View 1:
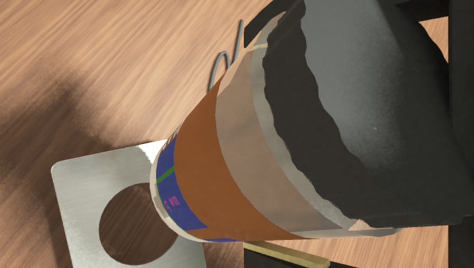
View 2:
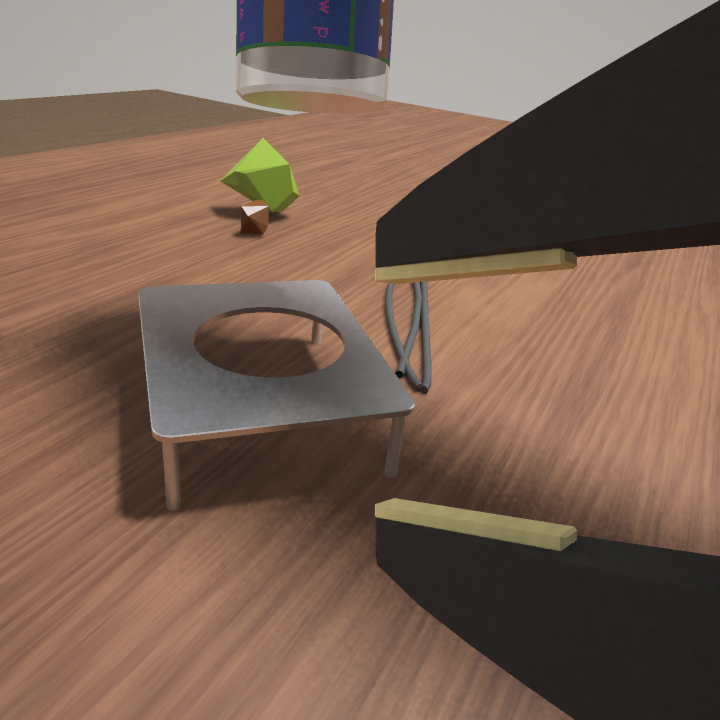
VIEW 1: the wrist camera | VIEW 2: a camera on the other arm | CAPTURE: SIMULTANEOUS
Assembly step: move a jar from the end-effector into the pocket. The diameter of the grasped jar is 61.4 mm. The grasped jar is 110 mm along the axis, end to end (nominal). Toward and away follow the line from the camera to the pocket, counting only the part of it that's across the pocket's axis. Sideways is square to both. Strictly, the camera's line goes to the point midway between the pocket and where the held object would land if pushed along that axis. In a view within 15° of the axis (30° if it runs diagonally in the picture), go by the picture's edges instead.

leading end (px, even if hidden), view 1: (206, 181)
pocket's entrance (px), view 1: (143, 223)
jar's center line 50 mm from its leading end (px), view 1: (256, 157)
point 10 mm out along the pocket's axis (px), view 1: (146, 225)
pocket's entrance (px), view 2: (270, 338)
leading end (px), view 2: (312, 103)
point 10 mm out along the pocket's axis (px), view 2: (271, 317)
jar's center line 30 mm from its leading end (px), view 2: (315, 22)
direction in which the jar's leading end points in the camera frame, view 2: [-0.05, 0.97, 0.24]
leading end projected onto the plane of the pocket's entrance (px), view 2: (301, 302)
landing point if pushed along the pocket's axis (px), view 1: (161, 173)

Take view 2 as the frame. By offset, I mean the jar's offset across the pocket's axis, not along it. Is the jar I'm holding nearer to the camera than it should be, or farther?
It's farther than it should be.

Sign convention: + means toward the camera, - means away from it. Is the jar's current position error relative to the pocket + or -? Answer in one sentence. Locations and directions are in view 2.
The error is -.

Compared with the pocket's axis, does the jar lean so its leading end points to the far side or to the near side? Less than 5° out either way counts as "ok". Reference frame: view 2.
near side

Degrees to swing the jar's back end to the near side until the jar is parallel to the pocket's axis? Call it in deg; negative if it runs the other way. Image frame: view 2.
15
